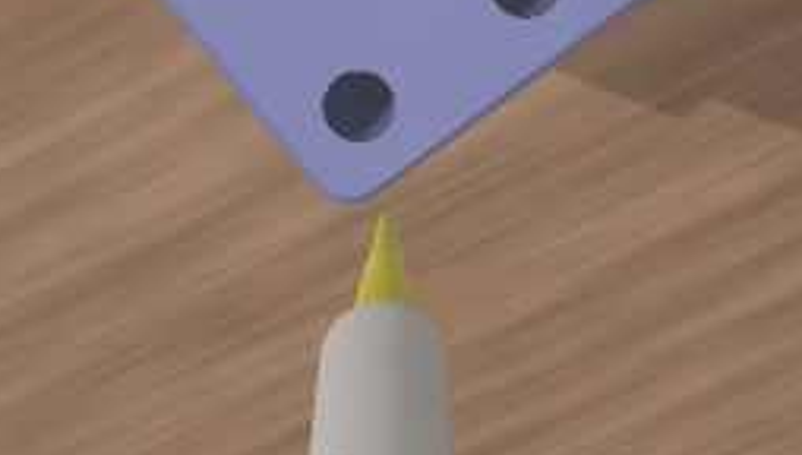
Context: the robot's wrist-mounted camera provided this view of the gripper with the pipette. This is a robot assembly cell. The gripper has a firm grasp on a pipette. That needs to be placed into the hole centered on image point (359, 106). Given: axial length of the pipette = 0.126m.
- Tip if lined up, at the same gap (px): (358, 116)
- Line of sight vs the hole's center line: 14 deg
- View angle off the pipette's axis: 18 deg
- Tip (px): (386, 221)
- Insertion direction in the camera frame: [0.00, -0.41, 0.91]
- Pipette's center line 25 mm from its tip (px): (384, 283)
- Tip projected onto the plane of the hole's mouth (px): (386, 210)
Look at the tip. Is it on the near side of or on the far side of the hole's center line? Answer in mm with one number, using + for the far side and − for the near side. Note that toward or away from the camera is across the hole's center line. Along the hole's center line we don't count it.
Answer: 14.4
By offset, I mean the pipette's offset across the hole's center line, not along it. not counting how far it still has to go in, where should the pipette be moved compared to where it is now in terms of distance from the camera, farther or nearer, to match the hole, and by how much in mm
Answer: nearer, 14.4 mm
